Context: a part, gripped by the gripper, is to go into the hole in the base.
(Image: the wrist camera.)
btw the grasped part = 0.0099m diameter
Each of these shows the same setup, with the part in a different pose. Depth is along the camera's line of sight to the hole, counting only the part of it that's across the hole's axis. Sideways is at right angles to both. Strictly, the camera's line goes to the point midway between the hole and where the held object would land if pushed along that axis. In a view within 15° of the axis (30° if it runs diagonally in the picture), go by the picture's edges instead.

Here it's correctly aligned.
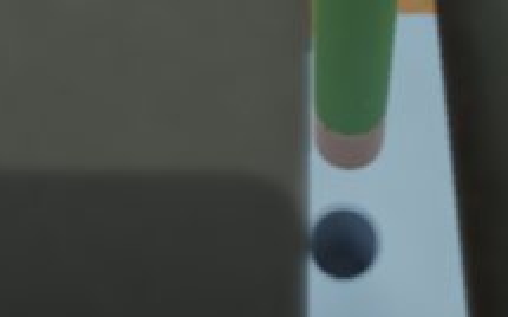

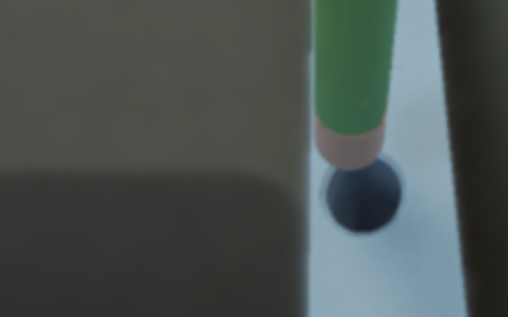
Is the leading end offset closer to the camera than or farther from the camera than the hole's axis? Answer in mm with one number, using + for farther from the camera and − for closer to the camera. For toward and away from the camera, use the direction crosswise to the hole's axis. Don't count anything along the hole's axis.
3.0

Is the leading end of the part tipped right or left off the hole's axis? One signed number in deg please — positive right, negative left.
-10

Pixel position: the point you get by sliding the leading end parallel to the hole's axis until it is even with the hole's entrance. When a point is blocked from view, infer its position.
(362, 169)

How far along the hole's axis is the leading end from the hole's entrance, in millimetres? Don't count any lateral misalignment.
12.1 mm

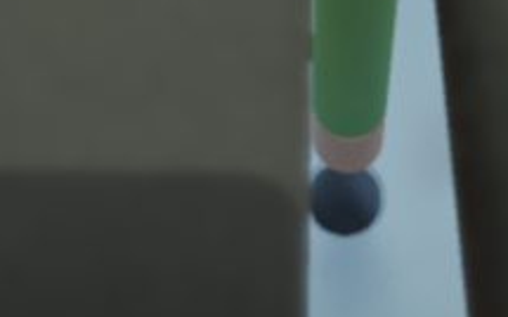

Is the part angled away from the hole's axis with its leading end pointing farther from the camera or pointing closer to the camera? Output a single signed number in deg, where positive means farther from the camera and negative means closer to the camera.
0

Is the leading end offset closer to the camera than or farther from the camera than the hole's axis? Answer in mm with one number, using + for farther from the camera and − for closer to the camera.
0.0

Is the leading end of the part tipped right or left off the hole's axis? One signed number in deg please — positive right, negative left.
0

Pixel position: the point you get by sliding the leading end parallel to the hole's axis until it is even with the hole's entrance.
(344, 196)

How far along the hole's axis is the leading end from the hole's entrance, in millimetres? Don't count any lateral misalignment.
21.3 mm

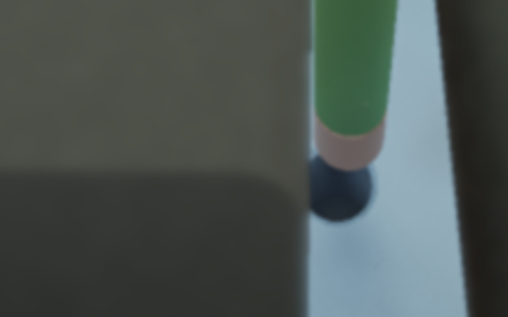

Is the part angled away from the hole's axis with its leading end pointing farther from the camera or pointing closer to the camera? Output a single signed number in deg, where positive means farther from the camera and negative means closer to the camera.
-3

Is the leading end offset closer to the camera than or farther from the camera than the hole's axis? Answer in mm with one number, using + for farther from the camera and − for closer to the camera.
-1.1

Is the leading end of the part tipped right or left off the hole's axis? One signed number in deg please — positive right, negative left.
0

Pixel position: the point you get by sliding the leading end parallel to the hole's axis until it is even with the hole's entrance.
(346, 191)

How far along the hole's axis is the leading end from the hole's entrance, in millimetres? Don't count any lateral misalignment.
22.9 mm

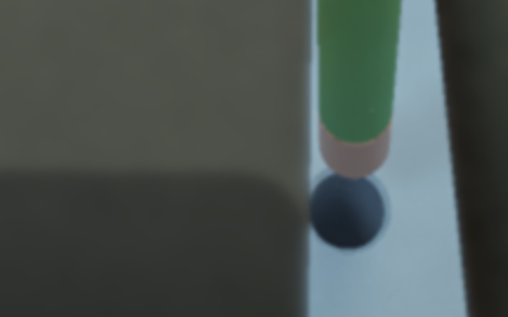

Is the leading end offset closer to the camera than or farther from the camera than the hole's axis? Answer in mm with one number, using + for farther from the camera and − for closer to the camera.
4.0

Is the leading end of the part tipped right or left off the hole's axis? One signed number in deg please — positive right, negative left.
4

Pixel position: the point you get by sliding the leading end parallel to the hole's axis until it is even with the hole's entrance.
(347, 179)

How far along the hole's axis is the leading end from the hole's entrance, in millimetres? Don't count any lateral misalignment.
12.3 mm

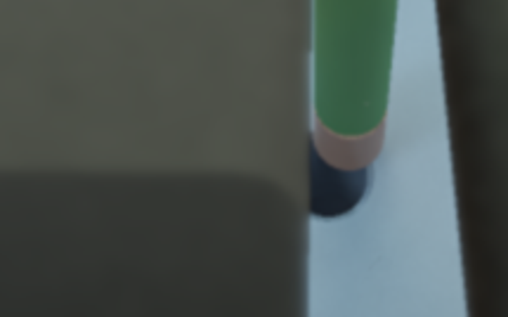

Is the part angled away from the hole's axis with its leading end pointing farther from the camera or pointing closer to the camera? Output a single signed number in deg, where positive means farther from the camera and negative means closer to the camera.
0

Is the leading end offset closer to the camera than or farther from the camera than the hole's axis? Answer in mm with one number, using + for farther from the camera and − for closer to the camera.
5.1

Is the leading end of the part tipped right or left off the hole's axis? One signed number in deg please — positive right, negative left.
0

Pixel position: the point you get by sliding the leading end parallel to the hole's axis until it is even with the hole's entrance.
(348, 138)

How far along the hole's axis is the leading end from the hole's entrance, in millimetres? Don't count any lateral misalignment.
0.3 mm

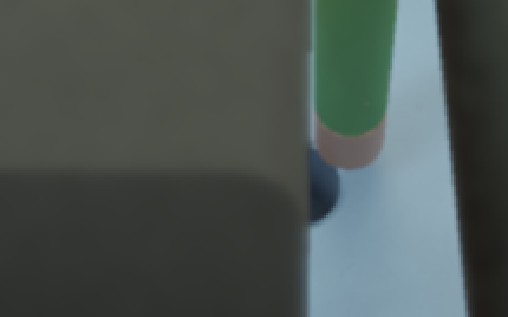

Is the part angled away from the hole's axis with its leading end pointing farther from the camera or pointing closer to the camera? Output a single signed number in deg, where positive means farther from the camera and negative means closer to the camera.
-2

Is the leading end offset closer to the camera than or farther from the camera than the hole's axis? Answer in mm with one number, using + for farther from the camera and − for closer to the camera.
4.0

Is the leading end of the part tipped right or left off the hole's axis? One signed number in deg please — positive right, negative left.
0

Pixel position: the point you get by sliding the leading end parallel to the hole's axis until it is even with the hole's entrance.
(347, 156)

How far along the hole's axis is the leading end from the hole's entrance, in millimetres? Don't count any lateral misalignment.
7.4 mm

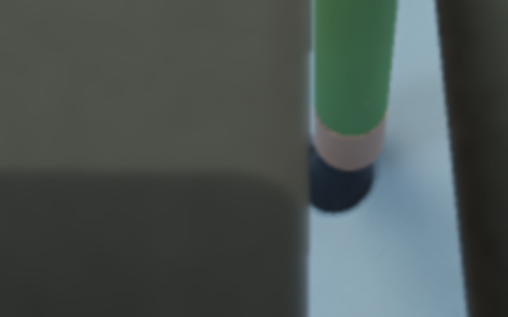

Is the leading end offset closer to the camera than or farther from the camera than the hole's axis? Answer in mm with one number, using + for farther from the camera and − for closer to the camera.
1.8

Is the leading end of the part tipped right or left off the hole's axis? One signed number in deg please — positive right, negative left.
-10

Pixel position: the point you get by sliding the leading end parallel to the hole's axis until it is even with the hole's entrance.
(353, 146)

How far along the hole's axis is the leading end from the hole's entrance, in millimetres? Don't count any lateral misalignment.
3.4 mm
